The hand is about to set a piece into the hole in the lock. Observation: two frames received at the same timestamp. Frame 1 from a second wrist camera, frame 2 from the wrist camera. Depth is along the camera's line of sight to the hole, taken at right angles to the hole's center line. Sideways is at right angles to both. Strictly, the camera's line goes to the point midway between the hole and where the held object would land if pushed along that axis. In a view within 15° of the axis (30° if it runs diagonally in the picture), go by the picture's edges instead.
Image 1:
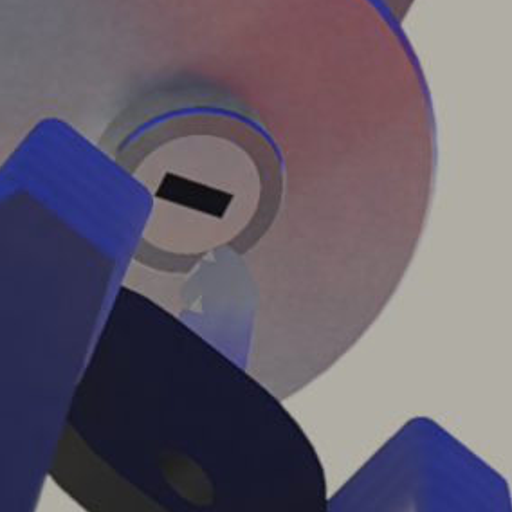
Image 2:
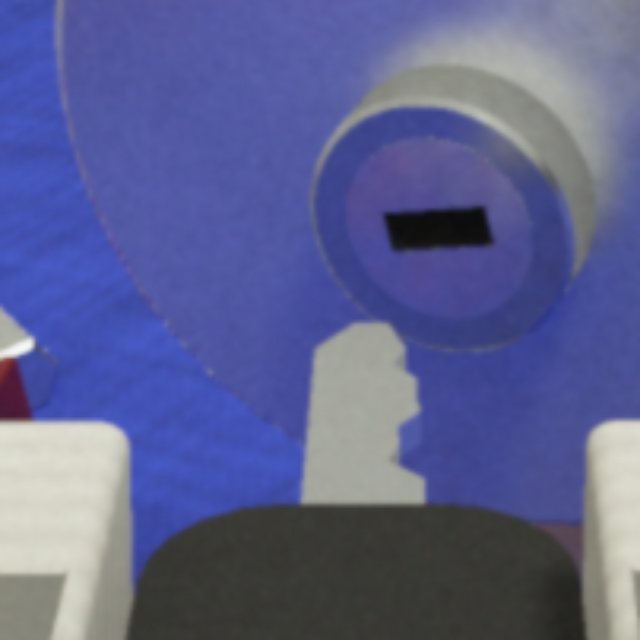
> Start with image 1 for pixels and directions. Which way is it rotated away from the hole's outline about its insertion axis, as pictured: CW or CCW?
CW
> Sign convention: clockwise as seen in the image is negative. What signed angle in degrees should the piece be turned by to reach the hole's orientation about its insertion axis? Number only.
14
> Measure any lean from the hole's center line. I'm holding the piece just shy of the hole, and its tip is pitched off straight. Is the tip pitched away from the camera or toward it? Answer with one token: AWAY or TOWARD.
AWAY
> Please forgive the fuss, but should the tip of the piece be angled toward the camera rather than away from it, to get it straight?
Yes
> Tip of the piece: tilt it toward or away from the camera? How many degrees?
Toward, 15°
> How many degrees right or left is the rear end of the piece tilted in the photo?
13° left.
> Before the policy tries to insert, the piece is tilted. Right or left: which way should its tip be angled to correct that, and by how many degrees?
Left, 13 degrees
